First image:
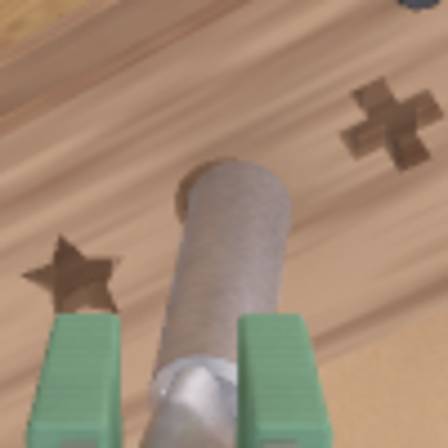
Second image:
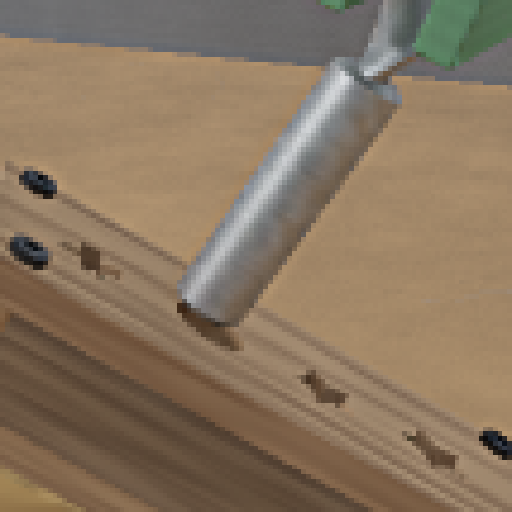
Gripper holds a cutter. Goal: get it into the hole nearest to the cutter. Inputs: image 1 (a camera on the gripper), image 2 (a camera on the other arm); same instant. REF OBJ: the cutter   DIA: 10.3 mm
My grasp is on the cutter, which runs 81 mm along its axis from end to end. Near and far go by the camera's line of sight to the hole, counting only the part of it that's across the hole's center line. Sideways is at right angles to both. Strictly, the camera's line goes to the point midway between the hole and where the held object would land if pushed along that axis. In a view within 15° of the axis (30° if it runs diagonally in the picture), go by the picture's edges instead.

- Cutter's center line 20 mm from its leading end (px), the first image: [222, 308]
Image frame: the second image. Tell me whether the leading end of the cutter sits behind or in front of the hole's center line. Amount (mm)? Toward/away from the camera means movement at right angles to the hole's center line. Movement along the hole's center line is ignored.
In front, 1.4 mm
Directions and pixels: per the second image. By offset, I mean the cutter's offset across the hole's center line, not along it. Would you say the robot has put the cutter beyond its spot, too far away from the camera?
No
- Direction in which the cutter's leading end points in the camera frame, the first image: [0.11, -0.60, 0.79]
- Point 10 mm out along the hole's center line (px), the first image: [218, 257]
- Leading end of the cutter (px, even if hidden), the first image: [240, 200]
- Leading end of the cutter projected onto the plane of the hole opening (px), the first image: [242, 191]
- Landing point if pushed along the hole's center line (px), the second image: [196, 320]
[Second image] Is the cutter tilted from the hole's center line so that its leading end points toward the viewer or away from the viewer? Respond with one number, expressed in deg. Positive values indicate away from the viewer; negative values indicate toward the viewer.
0
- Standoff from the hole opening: 1.9 mm
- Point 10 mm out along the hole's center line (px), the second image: [252, 267]
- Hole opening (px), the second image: [210, 326]
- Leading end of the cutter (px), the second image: [204, 309]
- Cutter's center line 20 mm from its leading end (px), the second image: [292, 186]
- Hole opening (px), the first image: [227, 206]
